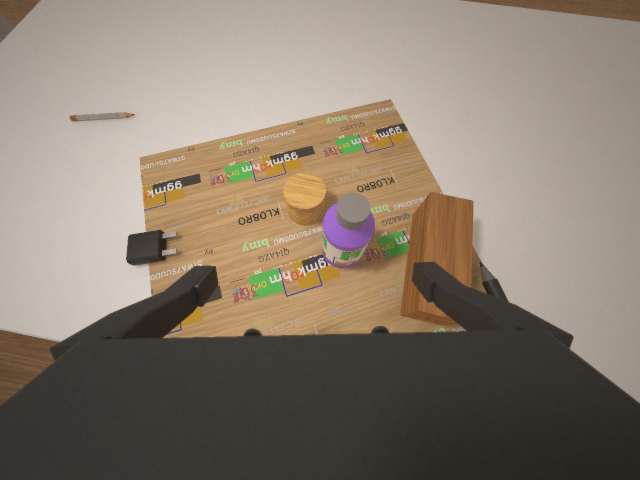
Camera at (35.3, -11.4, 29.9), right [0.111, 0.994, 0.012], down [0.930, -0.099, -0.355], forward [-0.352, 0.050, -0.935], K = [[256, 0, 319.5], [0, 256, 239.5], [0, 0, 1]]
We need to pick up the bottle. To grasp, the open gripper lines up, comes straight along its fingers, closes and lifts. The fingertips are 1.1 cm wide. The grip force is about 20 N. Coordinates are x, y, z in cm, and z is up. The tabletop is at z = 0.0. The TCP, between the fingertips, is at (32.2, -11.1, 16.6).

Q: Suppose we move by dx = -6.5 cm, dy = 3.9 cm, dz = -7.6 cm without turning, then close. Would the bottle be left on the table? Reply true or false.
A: false

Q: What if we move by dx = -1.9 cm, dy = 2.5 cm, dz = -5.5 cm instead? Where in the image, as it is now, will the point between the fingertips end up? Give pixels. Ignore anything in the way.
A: (346, 261)

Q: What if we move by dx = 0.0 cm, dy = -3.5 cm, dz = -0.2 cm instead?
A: (250, 281)
